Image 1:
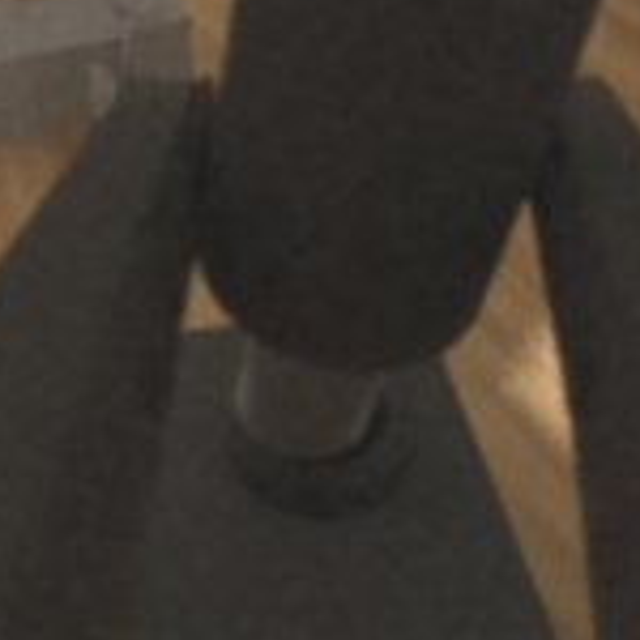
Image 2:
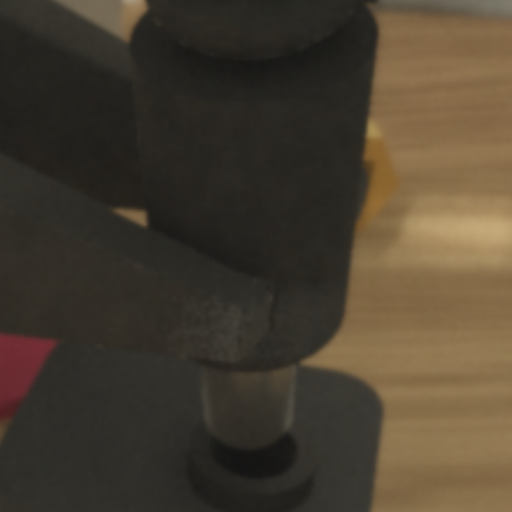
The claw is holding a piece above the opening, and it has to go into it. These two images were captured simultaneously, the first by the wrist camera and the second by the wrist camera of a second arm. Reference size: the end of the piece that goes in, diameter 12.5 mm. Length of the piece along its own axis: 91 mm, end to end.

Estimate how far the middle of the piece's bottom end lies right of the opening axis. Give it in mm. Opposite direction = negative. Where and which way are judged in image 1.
-1.9
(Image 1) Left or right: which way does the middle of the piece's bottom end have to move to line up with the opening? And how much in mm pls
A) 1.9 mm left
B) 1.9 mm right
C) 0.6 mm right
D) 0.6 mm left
B
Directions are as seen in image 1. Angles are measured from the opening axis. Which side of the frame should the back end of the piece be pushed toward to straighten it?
Left
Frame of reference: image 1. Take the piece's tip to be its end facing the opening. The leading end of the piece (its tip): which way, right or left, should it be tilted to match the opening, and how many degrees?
Right, 9°
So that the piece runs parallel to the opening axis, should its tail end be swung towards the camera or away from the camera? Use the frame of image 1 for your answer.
away
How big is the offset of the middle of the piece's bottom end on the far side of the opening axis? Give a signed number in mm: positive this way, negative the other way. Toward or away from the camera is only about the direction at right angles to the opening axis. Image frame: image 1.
-2.0
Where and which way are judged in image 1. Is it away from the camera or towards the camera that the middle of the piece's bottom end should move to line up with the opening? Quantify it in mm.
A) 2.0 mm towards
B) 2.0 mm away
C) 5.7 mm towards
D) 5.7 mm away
B
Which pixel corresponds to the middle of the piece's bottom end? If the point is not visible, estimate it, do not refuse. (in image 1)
(301, 407)
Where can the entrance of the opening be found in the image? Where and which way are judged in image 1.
(321, 413)
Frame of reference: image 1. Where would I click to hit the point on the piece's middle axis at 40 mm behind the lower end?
(394, 69)
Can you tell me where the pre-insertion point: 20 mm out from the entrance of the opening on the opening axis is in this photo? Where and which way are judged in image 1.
(323, 270)
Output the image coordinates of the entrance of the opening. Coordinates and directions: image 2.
(253, 447)
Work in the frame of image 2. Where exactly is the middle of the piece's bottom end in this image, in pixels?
(248, 417)
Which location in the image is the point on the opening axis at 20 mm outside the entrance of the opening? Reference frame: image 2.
(270, 332)
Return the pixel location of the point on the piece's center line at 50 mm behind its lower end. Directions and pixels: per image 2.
(251, 80)
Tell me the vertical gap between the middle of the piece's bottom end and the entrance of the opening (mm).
3.5 mm
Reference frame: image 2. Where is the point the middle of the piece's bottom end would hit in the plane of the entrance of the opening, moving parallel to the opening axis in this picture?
(245, 435)
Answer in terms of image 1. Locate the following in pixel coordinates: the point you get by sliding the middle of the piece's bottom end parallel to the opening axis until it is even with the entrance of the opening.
(302, 429)
